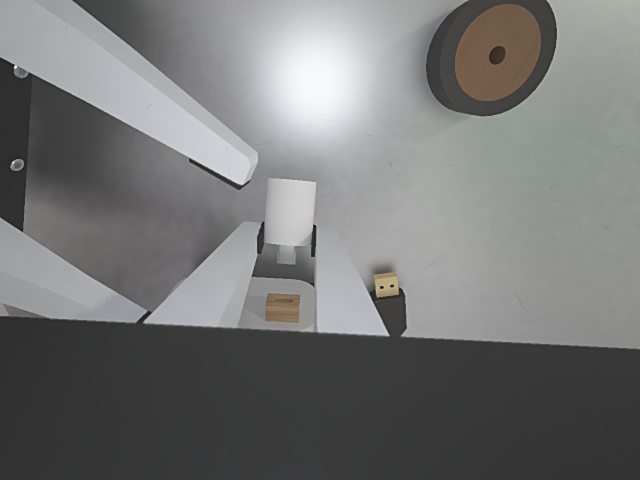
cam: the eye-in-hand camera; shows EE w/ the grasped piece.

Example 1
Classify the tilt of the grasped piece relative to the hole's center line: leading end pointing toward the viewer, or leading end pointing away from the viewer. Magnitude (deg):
18° toward

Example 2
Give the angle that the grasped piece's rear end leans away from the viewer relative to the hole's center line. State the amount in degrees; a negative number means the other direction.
18

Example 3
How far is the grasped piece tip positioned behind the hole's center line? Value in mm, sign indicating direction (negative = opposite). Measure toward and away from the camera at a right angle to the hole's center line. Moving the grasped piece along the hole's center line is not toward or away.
1

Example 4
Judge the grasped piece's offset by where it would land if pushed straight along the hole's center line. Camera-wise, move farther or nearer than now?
Nearer

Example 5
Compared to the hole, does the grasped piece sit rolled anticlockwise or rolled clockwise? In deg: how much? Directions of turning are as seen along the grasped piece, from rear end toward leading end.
0°

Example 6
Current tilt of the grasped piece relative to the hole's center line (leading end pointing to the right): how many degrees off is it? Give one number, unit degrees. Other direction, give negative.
-2

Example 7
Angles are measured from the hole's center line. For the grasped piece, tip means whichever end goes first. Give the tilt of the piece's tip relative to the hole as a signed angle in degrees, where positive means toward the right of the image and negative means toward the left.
-2°
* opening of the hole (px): [283, 300]
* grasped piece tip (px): [286, 263]
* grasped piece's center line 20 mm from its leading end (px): [289, 212]
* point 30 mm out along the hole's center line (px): [284, 233]
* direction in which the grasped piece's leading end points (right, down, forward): [-0.08, 0.99, 0.15]
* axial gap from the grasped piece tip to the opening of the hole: 16 mm
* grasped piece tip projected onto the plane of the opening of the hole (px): [285, 297]
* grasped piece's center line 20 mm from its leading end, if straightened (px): [287, 215]
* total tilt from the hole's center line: 19°
